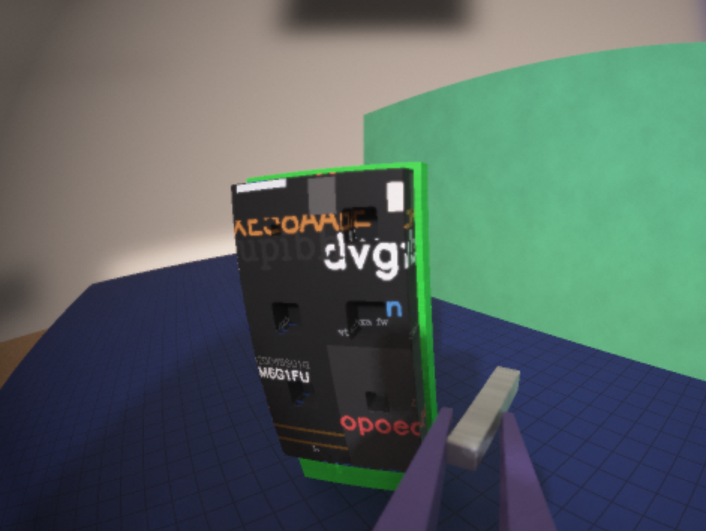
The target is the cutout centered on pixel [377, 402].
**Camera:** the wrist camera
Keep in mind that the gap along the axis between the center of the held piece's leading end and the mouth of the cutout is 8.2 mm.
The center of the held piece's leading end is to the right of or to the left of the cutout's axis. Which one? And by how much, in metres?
right, 0.0393 m

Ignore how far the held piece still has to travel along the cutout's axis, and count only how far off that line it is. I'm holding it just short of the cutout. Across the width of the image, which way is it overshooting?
To the right.

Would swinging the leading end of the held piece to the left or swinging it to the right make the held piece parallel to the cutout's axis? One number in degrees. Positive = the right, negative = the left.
-17

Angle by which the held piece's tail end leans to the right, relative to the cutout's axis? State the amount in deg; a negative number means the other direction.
-17

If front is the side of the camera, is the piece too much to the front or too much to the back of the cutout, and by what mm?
Too much to the front, 28.2 mm.

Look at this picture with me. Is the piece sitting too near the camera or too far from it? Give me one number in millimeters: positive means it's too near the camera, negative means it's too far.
+28.2 mm

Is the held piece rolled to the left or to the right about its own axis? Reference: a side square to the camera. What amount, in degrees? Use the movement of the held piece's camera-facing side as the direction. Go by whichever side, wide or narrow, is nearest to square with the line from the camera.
left, 20°

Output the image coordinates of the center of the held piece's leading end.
(507, 378)

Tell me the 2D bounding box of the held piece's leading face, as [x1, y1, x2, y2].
[495, 365, 520, 391]

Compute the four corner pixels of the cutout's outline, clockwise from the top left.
(364, 391), (387, 393), (390, 412), (368, 411)

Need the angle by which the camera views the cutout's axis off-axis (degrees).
38°

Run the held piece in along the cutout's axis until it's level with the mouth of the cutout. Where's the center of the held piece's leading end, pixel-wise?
(506, 365)

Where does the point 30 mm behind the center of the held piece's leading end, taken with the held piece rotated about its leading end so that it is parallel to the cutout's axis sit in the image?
(511, 440)
